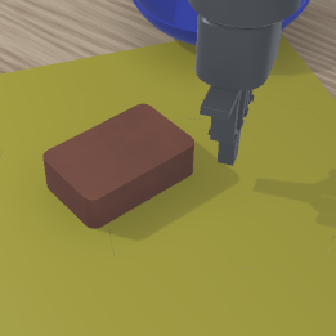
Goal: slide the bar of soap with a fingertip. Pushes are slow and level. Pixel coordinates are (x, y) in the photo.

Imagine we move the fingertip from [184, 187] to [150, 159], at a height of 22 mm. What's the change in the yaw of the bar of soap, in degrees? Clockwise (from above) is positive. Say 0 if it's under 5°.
-15

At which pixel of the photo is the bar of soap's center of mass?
[119, 163]

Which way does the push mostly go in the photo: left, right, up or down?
left
